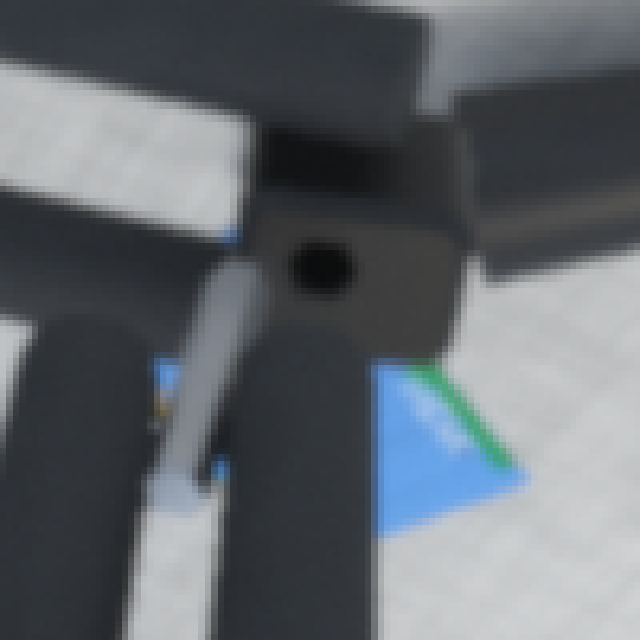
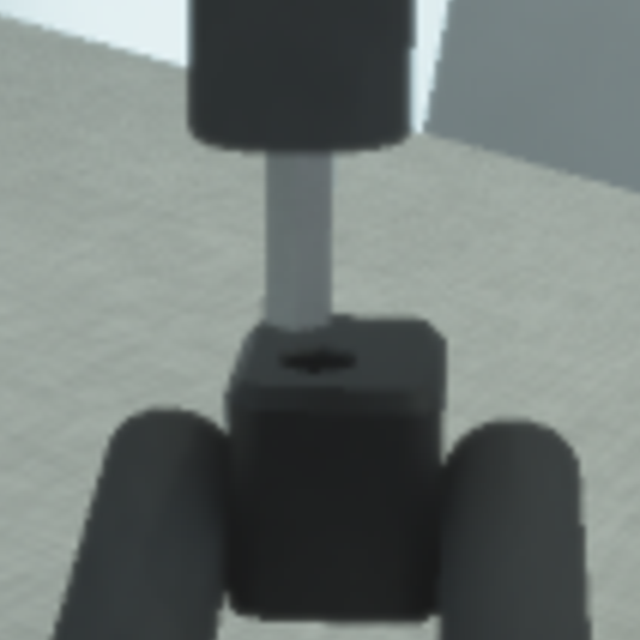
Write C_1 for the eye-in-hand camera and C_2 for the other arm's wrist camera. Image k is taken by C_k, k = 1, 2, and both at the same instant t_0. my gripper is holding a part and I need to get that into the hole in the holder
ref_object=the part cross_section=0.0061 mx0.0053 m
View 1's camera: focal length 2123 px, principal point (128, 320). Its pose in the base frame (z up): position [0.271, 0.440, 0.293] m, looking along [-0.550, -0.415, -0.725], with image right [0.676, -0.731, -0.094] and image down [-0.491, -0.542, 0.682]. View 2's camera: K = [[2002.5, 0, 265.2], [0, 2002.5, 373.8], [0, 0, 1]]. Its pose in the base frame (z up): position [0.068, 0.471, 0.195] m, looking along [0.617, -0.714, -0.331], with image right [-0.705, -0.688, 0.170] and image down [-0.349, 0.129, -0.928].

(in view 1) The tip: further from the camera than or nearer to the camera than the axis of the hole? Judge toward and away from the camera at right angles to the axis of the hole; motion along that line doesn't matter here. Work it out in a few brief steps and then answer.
View 1: tip at (240, 284), hole at (321, 270)
View 2: tip at (297, 319), hole at (317, 359)
Let g be the gap along the axis, d the offset away from view 1's camera, and s the offset to the right in view 1
s ≈ -7.6 mm
In view 1 it looks 1.6 mm out along the axis: 0.53 g + 0.85 d + 0.03 s = 1.6
In view 2 it looks 3.2 mm out along the axis: 0.94 g + 0.33 s = 3.2
Solving: g = 6.1 mm, d = -1.6 mm
So: Nearer

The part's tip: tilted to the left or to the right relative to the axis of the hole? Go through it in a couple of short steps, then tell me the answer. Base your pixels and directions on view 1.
Tip at (240, 284)
30 mm back along its center line: (179, 476)
If it were straight, that would be at (220, 478)
The difference has a component of 41.4 px to the left
At about 12.09 px/mm, that's 41.4 / 12.09 = 3.4 mm
Its rear end leans asin(3.4 / 30) = 7° that way, so its tip points to the right
So: Right

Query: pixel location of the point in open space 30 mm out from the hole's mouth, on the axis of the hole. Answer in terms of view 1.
(313, 456)

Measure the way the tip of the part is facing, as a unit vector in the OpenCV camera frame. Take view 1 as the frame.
[0.21, -0.54, 0.81]

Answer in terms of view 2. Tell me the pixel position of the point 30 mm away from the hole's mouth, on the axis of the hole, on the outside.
(319, 13)

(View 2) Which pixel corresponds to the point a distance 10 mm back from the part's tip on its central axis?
(299, 206)

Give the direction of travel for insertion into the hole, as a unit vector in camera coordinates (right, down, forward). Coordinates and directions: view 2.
[0.00, 0.94, 0.34]

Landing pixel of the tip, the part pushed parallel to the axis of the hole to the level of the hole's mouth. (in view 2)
(297, 389)

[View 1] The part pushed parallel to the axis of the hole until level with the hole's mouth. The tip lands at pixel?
(243, 251)
